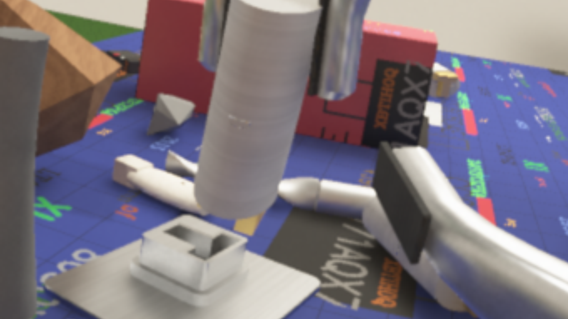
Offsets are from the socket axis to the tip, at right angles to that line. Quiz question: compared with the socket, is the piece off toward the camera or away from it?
Toward it

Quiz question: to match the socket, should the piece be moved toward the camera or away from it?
Away from it

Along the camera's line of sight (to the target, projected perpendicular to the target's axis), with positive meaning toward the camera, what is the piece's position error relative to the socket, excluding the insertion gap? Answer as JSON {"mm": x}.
{"mm": 8.6}

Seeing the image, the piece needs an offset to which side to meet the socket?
The left

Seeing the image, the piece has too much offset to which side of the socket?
The right

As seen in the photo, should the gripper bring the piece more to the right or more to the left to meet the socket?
It should bring it more to the left.

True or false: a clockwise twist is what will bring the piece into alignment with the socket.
True

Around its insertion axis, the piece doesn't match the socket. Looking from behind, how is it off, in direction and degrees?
Counter-clockwise by 16°

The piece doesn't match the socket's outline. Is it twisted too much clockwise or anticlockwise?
anticlockwise

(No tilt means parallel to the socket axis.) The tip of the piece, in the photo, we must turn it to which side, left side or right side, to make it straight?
right

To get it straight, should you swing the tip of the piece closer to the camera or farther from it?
closer

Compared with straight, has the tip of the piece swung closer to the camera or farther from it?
farther

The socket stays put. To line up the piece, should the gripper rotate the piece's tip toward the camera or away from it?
Rotate the tip 10° toward the camera.
